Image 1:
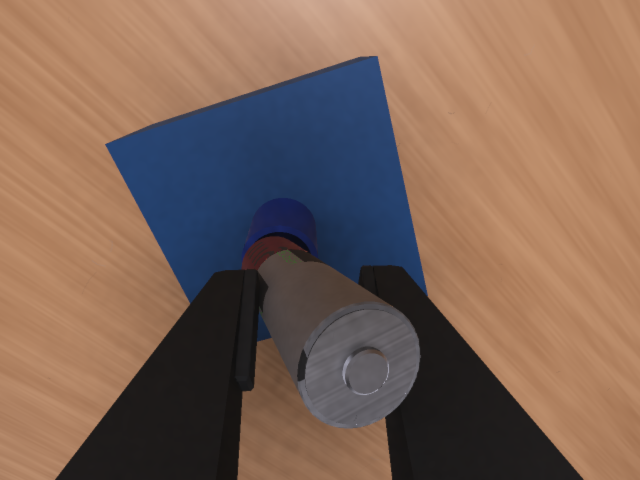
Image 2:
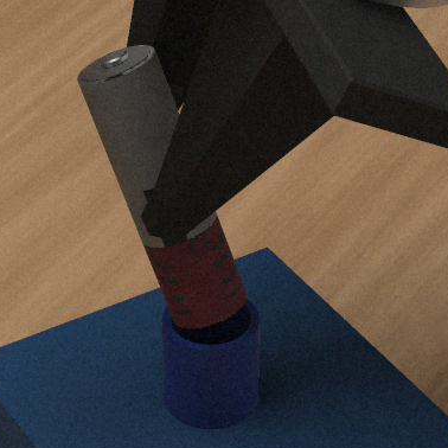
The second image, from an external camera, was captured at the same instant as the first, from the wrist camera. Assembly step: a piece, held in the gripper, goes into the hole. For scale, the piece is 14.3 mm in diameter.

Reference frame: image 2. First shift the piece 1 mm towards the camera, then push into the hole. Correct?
No. That move goes the wrong way. Tilt the piece's back end 18.9° right and 11.9° towards the camera, pivoting on its tip. Shift the piece 1 mm away from the camera. Then guide it straight in.

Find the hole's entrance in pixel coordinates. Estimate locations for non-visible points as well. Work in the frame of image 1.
[280, 260]

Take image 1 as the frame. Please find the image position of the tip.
[273, 267]

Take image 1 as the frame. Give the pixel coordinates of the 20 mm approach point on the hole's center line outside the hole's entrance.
[274, 310]

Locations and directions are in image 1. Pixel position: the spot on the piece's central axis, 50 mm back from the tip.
[363, 367]

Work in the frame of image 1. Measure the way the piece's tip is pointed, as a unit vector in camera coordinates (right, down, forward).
[-0.31, -0.15, 0.94]

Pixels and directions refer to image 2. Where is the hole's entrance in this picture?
[210, 318]

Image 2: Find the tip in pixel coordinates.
[210, 309]

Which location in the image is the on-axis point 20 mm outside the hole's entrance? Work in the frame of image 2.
[210, 231]

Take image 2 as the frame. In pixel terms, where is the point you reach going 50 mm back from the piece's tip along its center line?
[115, 62]

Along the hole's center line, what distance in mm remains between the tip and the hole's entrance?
3 mm

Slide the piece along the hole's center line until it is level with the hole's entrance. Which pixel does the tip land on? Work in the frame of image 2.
[211, 323]

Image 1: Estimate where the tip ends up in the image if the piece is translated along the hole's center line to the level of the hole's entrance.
[274, 259]

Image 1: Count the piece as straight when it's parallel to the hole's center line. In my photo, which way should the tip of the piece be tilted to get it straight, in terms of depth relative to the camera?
Toward the camera
